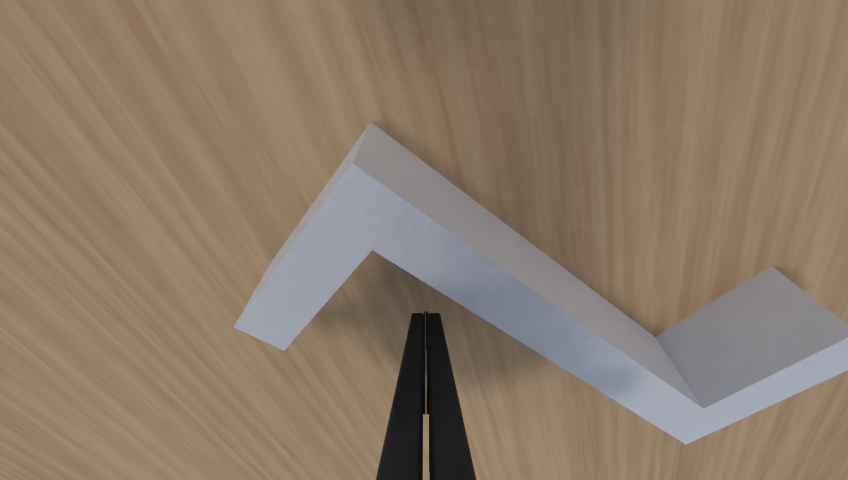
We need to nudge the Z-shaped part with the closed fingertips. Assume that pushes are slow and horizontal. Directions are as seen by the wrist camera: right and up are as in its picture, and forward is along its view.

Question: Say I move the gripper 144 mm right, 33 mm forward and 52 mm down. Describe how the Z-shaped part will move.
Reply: It slides along with almost no turn.
